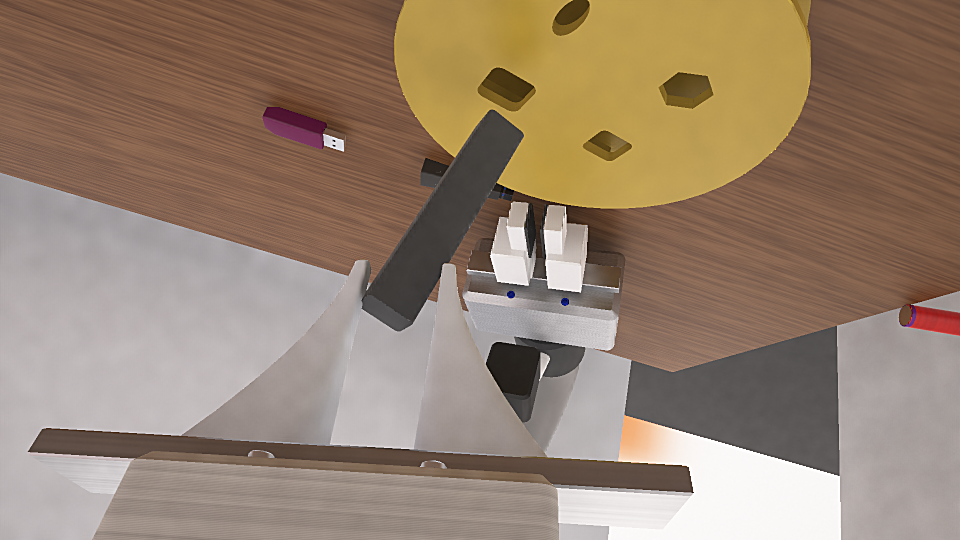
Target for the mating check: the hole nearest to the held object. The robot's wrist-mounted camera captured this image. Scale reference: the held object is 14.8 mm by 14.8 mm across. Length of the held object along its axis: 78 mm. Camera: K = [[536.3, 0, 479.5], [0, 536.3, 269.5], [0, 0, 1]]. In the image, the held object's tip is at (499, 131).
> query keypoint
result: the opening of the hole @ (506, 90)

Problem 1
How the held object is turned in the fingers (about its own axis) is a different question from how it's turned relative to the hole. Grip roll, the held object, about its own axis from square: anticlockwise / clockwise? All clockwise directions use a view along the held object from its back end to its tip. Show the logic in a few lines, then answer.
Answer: Across its tip, its midline runs from (482, 118) to (515, 144)
Square in the fingers, that would run from (480, 125) to (518, 138)
So it's rolled about 29° clockwise
Final answer: Clockwise
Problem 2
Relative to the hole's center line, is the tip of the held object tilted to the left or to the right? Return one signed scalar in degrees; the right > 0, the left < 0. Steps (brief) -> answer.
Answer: Tip at (499, 131)
50 mm back along its center line: (431, 239)
If it were straight, that would be at (464, 259)
The difference has a component of 37.0 px to the left
At about 3.24 px/mm, that's 37.0 / 3.24 = 11.4 mm
Its back end leans asin(11.4 / 50) = 13° that way, so its tip points to the right
Final answer: +13
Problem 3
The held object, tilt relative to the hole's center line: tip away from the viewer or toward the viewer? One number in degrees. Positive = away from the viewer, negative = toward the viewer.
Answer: +5
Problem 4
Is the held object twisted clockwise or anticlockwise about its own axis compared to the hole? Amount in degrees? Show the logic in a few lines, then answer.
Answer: Across its tip, its midline runs from (482, 118) to (515, 144)
Matched to the hole, that would run from (482, 118) to (515, 145)
So it's rolled about 1° anticlockwise
Final answer: Anticlockwise, 1°
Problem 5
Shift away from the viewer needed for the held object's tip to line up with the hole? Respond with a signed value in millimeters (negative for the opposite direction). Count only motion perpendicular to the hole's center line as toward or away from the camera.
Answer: +0.7
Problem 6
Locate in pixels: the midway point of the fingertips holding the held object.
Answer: (406, 267)
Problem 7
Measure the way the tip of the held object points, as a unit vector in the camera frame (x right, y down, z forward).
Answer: [0.43, -0.78, 0.46]
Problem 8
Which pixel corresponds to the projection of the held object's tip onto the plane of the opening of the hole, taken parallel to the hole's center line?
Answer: (510, 90)
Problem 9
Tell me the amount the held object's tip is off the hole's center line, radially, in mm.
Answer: 1.6 mm
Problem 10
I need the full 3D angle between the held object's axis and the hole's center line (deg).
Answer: 14°
